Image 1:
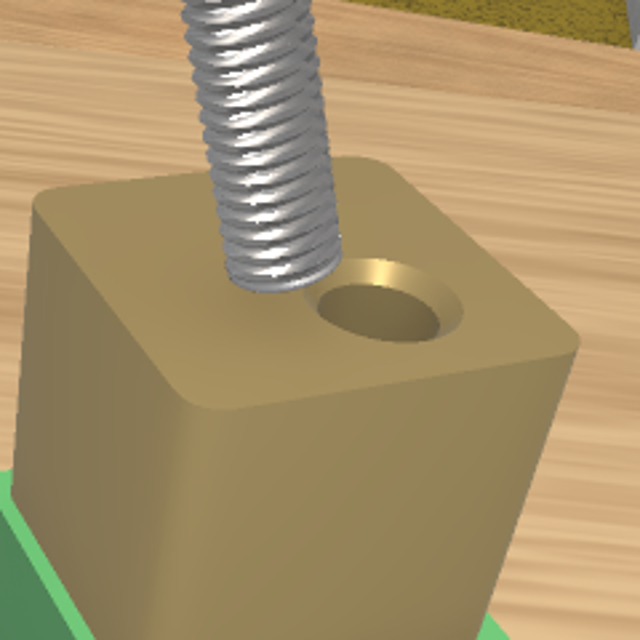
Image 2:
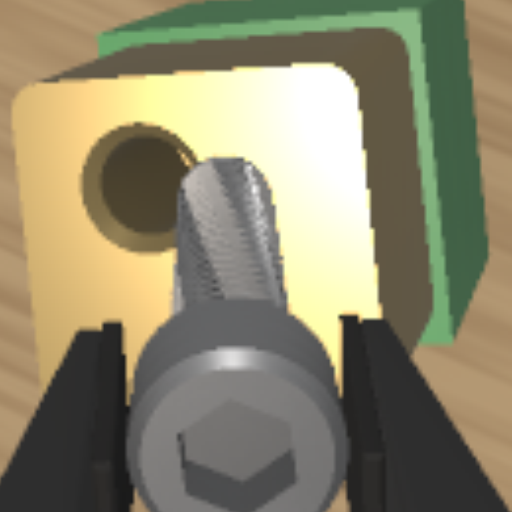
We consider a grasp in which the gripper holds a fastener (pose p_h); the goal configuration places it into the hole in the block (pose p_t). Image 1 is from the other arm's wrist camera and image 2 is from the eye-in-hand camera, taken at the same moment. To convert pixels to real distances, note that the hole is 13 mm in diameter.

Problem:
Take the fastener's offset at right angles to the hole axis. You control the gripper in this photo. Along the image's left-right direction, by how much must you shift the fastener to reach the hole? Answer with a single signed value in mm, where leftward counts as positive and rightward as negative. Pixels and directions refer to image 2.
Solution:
+12 mm
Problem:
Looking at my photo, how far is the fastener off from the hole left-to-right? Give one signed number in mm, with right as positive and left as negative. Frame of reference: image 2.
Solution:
+12 mm
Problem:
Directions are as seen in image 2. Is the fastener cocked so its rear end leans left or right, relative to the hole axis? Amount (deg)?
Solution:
Right, 16 degrees
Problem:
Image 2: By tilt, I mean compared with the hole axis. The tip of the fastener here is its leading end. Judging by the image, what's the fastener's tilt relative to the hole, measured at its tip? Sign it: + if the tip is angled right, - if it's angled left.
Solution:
-16°
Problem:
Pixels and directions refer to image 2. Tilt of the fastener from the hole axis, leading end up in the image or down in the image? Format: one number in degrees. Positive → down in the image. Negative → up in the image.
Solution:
-7
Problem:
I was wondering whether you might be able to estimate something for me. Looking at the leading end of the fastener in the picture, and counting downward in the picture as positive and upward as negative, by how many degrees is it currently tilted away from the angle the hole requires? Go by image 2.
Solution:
-7°
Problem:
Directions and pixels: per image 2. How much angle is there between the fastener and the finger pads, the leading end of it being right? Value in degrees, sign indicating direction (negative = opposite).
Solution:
0
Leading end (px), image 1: (285, 265)
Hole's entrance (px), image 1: (382, 298)
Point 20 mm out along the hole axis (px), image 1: (427, 115)
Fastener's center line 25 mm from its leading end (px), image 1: (247, 16)
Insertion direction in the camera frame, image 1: [-0.09, 0.73, 0.67]
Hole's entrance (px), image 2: (142, 188)
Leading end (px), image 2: (225, 199)
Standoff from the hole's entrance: 5 mm
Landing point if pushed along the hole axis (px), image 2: (236, 190)
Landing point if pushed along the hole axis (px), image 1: (276, 309)
